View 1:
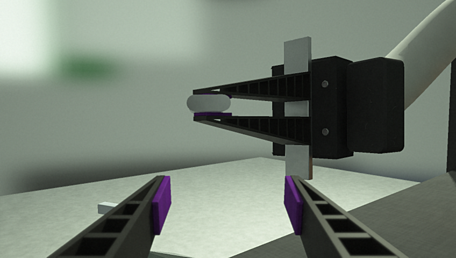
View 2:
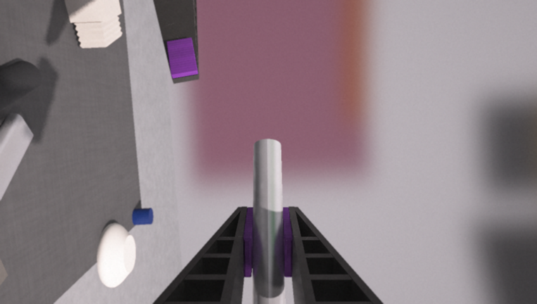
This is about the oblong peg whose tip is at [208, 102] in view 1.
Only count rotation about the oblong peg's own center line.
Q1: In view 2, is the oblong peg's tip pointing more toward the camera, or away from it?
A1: away
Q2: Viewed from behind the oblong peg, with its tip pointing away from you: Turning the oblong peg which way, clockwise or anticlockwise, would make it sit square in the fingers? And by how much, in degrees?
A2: 0 deg
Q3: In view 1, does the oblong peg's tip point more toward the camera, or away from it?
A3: toward
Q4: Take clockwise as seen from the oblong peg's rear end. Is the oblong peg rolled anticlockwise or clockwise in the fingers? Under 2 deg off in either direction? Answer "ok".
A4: ok
